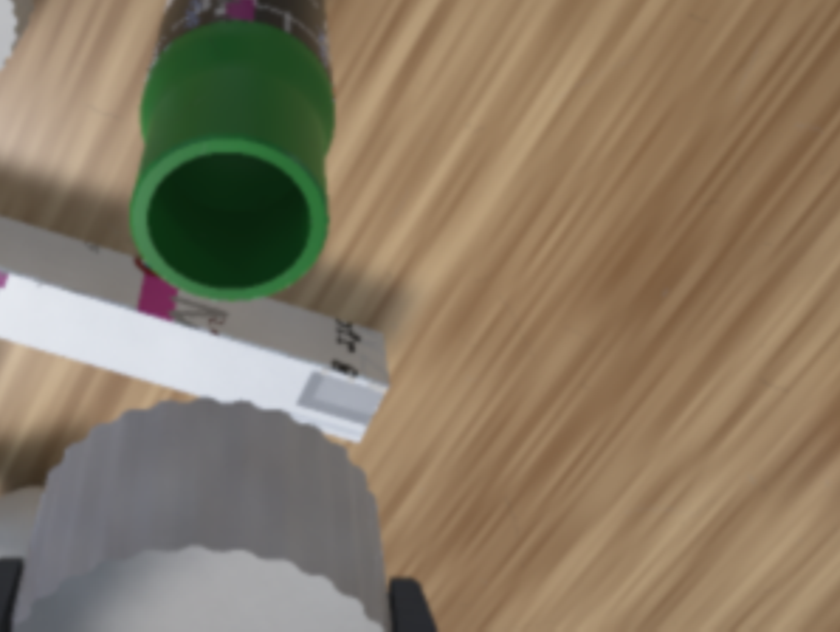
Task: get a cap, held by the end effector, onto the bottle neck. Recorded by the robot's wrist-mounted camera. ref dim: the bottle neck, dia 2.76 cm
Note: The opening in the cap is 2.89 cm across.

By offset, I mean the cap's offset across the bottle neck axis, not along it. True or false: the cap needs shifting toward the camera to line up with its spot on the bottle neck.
True

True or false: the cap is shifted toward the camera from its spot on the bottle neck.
False
